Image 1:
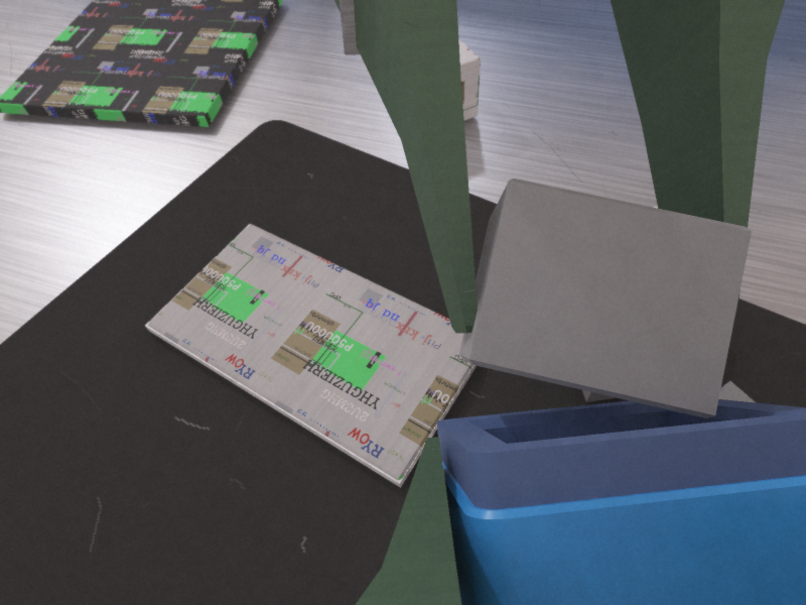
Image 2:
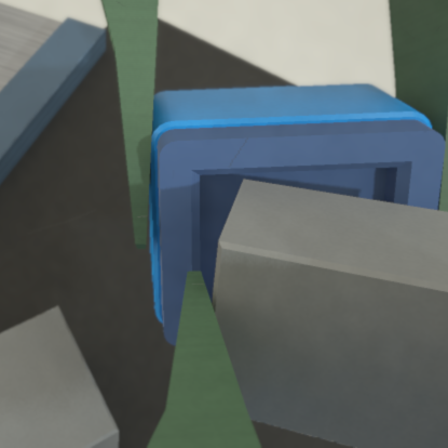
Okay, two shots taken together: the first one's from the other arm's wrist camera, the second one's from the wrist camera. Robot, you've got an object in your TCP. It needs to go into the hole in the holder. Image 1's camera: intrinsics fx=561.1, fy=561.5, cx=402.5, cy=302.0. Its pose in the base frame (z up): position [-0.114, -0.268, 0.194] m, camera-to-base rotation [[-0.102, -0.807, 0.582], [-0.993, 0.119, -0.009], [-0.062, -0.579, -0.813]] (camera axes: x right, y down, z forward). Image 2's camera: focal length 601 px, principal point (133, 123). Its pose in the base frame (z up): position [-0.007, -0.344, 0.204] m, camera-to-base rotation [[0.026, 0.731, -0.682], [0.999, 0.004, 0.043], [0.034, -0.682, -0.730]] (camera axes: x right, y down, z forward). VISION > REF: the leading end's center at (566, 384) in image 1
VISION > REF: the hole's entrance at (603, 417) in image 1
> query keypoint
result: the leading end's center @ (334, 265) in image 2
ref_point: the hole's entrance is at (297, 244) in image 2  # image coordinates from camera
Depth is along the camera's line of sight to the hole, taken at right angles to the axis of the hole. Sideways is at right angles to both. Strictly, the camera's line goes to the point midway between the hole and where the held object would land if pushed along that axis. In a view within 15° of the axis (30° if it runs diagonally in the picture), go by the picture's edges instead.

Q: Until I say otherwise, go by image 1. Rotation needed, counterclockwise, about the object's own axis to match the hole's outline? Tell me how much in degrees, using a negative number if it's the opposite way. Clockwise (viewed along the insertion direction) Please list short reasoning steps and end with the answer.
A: Across its leading end, its midline runs from (466, 361) to (668, 407)
Matched to the hole, that would run from (467, 361) to (664, 406)
So it's rolled about 5° clockwise
Final answer: 5

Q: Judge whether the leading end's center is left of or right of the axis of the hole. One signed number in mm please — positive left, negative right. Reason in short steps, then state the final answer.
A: Leading end at (566, 384), hole at (603, 417)
Gap along the axis ≈ 6.8 mm
Pushed straight in, it lands at (571, 420)
Its miss has a component of 32.3 px left
Scale that way ≈ 5.59 px/mm
Offset = 32.3 / 5.59 = 5.8 mm
Final answer: 5.8

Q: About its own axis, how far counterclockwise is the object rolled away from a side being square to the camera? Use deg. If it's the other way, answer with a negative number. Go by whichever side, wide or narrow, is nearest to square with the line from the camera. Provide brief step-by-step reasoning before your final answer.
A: Across its leading end, its midline runs from (466, 361) to (668, 407)
Square to the camera, that would run from (468, 360) to (676, 409)
So it's rolled about 14° counterclockwise
Final answer: 14

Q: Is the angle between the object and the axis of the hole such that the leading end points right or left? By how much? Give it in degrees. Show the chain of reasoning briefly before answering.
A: Leading end at (566, 384)
30 mm back along its center line: (598, 230)
If it were straight, that would be at (547, 229)
The difference has a component of 51.0 px right
At about 5.43 px/mm, that's 51.0 / 5.43 = 9.4 mm
Its tail end leans asin(9.4 / 30) = 18° that way, so its leading end points left
Final answer: left, 18°

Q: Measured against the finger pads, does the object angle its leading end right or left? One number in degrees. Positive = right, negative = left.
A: -18

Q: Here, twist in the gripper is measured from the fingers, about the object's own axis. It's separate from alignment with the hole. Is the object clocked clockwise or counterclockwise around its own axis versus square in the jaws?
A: clockwise
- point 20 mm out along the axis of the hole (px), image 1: (589, 311)
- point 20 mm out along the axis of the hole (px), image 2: (328, 299)
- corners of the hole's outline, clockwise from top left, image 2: (200, 178), (401, 170), (387, 305), (201, 313)
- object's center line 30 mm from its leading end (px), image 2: (336, 351)
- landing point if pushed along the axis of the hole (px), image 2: (324, 248)

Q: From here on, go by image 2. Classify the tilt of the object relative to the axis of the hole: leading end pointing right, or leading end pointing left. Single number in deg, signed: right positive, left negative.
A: 14
